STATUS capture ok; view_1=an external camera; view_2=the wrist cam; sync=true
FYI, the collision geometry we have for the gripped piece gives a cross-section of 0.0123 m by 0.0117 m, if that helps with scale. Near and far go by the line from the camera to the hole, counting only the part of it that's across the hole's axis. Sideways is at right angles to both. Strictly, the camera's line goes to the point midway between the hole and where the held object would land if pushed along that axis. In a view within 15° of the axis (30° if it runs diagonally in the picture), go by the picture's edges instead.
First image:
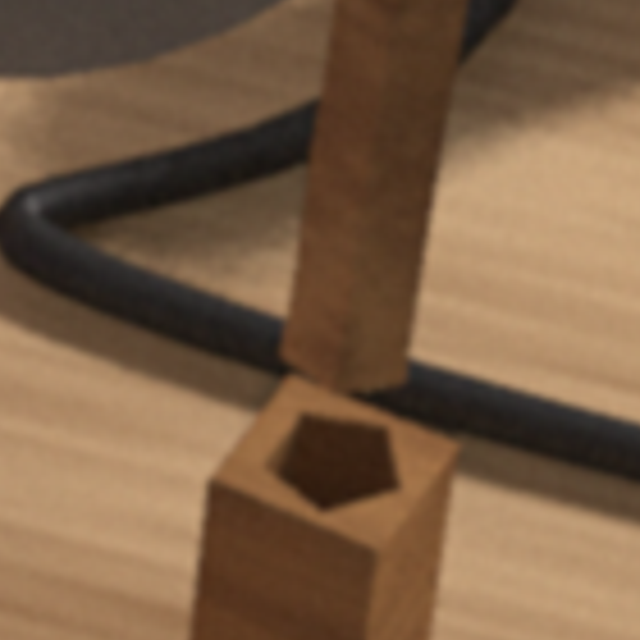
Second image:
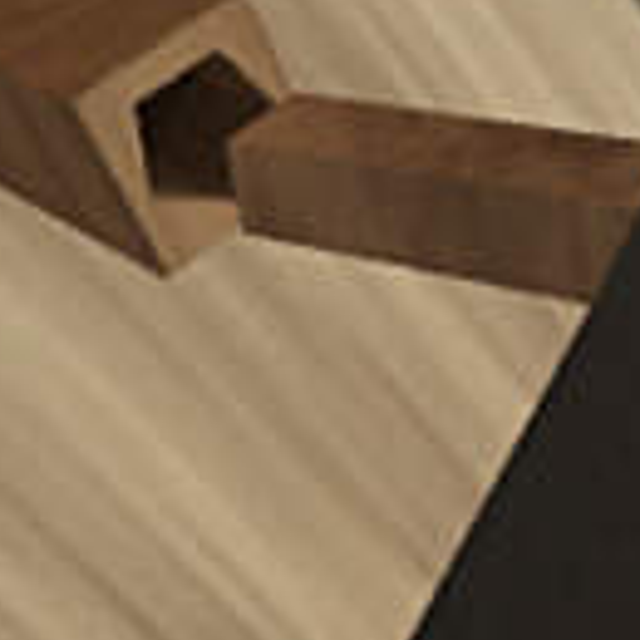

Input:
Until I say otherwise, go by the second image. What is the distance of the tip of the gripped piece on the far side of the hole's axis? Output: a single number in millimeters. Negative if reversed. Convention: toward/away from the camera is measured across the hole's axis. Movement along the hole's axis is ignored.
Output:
0.0
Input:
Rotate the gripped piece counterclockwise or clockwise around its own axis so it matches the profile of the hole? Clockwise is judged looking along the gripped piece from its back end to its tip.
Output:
Counterclockwise
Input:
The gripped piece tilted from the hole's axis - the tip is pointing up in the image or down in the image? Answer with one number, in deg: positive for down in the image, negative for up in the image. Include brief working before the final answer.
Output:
Tip at (285, 171)
30 mm back along its center line: (535, 215)
If it were straight, that would be at (494, 267)
The difference has a component of 64.9 px up in the image
At about 13.86 px/mm, that's 64.9 / 13.86 = 4.7 mm
Its back end leans asin(4.7 / 30) = 9° that way, so its tip points down in the image
Answer: +9
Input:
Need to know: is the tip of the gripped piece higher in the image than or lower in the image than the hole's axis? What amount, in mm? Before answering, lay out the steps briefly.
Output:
Tip at (285, 171), hole at (205, 134)
Gap along the axis ≈ 13.4 mm
Pushed straight in, it lands at (205, 134)
Its miss has a component of 0.3 px down in the image
Scale that way ≈ 11.89 px/mm
Offset = 0.3 / 11.89 = 0.0 mm
Answer: 0.0 mm
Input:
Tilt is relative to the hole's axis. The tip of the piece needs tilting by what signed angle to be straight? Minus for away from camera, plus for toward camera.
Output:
-3°
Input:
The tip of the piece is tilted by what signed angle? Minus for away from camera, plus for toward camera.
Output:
+3°
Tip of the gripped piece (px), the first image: (346, 361)
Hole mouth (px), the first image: (333, 460)
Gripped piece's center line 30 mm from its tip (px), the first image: (387, 100)
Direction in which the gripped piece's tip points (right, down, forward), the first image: [-0.15, 0.84, 0.52]
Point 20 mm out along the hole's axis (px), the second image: (327, 190)
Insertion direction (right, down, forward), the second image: [-0.64, -0.25, 0.72]
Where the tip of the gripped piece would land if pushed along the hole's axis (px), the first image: (333, 460)
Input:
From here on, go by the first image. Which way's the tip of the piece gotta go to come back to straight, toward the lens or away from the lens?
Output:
Away
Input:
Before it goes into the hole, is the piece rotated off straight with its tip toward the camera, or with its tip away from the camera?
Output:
It's rotated with its tip toward the camera.
